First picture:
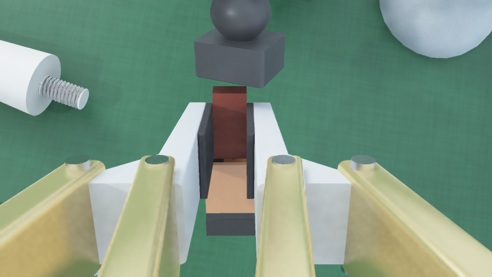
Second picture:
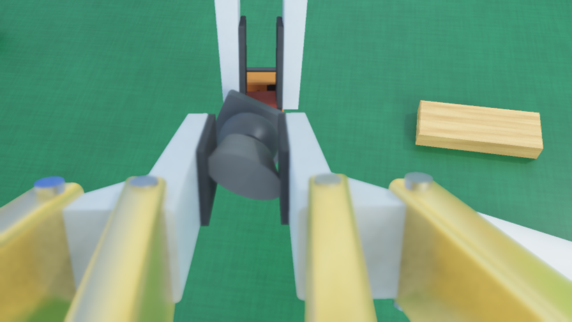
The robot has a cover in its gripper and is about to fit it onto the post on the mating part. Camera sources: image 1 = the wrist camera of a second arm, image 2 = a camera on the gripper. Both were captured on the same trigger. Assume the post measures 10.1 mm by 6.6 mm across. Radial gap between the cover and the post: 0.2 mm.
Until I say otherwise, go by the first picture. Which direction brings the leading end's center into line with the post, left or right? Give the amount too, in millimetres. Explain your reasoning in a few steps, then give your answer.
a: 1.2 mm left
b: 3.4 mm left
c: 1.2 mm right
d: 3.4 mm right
Leading end at (240, 71), post at (229, 89)
Gap along the axis ≈ 4.9 mm
Pushed straight on, it lands at (240, 87)
Its miss has a component of 11.2 px right
Scale that way ≈ 3.34 px/mm
Offset = 11.2 / 3.34 = 3.4 mm
=> b
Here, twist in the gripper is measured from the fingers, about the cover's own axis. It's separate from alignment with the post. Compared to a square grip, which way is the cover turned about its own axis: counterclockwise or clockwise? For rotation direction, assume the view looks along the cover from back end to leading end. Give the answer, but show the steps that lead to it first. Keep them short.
Across its leading end, its midline runs from (208, 66) to (274, 77)
Square in the fingers, that would run from (204, 71) to (276, 71)
So it's rolled about 25° clockwise
=> Clockwise
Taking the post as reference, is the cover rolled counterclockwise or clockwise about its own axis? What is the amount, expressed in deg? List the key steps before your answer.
Across its leading end, its midline runs from (208, 66) to (274, 77)
Matched to the post, that would run from (204, 71) to (276, 71)
So it's rolled about 25° clockwise
=> 25° clockwise
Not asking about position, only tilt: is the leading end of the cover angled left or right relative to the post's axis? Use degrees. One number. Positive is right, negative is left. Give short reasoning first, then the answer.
Leading end at (240, 71)
20 mm back along its center line: (240, 3)
If it were straight, that would be at (240, 2)
The difference has a component of 0.1 px left
At about 3.62 px/mm, that's 0.1 / 3.62 = 0.0 mm
Its back end leans asin(0.0 / 20) = 0° that way
=> 0
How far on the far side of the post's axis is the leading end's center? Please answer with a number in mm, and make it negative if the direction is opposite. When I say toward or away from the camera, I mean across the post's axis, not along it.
+1.9
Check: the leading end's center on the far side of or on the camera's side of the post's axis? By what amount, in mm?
1.9 mm to the far side
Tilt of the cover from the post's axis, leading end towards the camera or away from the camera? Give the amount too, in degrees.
5° away
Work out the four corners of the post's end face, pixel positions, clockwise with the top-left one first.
(213, 86), (246, 86), (246, 93), (212, 93)
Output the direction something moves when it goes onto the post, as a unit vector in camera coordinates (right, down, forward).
[0.00, 0.90, 0.43]
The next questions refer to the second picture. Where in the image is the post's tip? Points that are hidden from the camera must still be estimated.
(261, 117)
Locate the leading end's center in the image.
(250, 128)
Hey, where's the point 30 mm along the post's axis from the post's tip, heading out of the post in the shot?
(260, 150)
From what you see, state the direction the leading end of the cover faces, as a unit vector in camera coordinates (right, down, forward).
[-0.04, -0.29, 0.96]
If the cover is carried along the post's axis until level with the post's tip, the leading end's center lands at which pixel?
(250, 123)
